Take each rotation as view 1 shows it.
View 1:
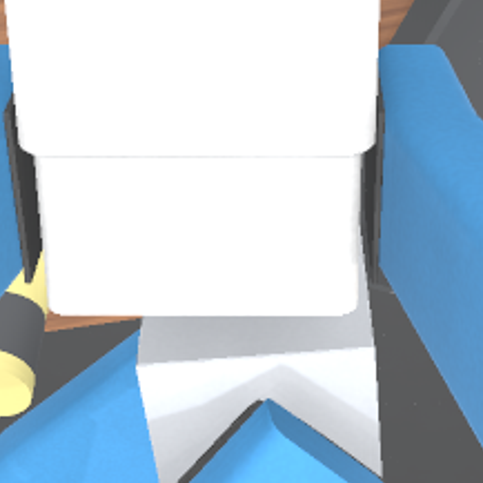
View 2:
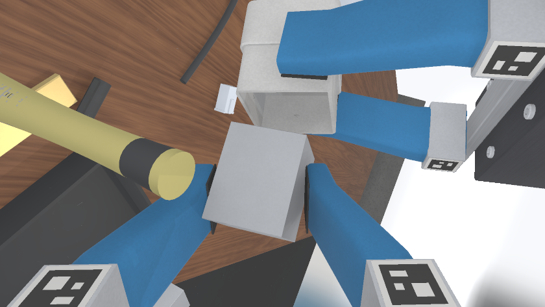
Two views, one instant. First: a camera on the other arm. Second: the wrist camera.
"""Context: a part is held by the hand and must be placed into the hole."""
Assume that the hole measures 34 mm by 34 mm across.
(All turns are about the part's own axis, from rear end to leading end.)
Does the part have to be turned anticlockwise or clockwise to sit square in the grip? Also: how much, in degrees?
Anticlockwise, 10°

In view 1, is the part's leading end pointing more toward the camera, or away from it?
Toward
